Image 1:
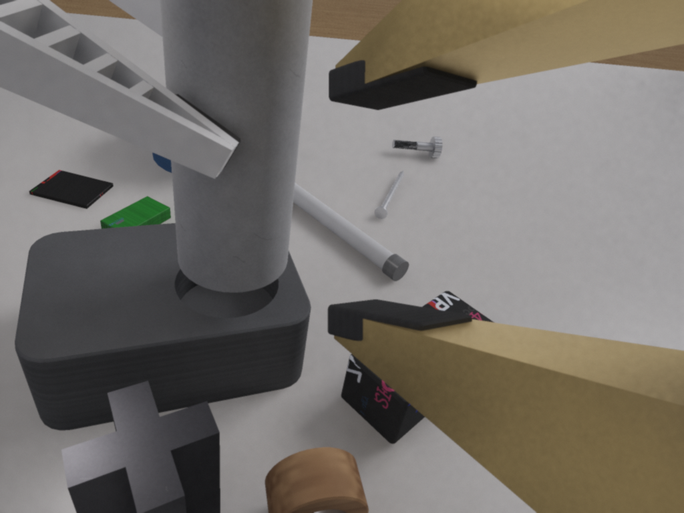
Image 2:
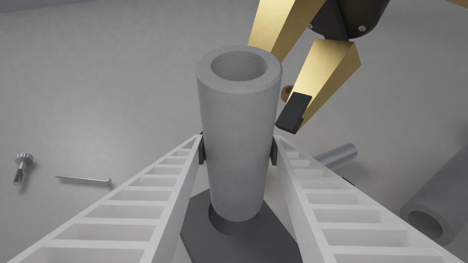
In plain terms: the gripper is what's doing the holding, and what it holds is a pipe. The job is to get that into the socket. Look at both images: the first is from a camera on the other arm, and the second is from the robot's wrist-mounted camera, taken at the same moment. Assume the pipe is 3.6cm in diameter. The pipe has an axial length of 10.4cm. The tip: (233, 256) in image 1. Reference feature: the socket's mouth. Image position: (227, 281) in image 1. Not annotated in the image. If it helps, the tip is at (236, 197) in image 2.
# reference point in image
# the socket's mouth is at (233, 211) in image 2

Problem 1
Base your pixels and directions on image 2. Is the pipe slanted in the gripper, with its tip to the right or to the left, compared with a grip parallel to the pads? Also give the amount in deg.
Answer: 0 deg
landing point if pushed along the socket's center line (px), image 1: (233, 288)
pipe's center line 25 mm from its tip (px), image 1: (234, 192)
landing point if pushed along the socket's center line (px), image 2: (236, 207)

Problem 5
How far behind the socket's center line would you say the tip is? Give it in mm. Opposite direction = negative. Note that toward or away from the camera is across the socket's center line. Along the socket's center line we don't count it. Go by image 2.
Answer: 3

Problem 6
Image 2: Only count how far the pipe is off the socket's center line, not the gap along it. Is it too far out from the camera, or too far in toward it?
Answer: Too far out from the camera, 3 mm.

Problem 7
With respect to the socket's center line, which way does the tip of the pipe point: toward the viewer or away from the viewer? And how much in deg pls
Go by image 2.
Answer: 0 deg

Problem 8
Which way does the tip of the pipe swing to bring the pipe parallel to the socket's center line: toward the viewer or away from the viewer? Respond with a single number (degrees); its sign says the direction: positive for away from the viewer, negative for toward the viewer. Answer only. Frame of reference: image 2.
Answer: 0
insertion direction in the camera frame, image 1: [-0.14, 0.78, 0.61]
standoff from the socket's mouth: 15 mm

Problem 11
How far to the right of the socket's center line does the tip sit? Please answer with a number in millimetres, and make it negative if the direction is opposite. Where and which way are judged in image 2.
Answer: 2

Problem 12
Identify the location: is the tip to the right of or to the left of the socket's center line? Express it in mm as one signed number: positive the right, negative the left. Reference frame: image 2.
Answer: 2
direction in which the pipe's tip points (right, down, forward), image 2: [0.01, 0.70, 0.71]
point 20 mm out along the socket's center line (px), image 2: (233, 196)
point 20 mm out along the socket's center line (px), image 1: (228, 236)
